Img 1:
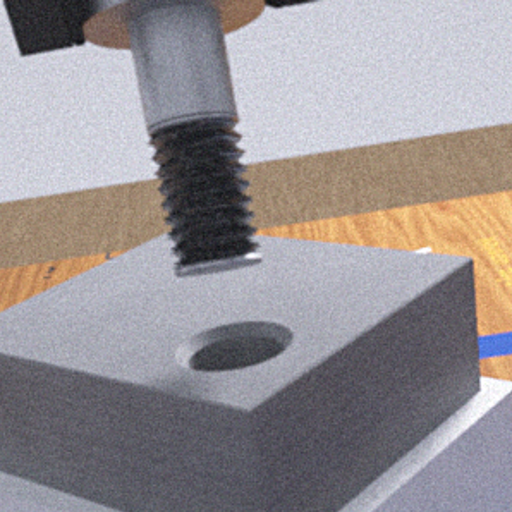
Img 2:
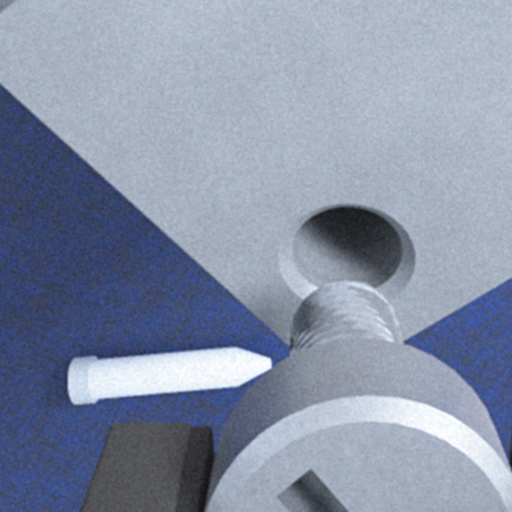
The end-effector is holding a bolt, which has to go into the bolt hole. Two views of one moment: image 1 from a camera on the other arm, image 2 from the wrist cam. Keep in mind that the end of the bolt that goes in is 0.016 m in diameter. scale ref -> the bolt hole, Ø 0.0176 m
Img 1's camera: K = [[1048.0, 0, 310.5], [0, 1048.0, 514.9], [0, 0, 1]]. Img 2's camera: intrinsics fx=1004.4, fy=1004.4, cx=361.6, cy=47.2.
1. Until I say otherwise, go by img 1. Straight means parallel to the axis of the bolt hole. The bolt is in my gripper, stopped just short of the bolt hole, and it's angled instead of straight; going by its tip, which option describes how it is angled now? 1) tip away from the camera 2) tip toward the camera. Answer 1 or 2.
2
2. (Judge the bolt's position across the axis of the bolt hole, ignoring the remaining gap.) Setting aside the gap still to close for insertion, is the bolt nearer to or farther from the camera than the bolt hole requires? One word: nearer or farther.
nearer
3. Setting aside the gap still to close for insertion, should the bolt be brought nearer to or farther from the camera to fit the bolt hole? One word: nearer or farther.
farther
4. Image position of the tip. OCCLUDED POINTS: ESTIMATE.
(219, 269)
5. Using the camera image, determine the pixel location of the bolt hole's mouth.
(234, 345)
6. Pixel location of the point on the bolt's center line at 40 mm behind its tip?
(174, 22)
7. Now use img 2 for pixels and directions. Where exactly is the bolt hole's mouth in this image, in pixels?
(346, 259)
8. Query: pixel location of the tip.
(344, 331)
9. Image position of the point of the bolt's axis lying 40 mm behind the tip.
(358, 476)
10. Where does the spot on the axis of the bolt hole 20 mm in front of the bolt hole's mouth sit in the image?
(345, 353)
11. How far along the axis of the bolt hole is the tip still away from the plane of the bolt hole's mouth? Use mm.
14.4 mm
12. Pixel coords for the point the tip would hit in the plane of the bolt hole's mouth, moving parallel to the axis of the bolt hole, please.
(346, 265)
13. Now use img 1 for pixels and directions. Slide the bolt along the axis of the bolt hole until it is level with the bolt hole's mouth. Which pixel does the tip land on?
(234, 347)
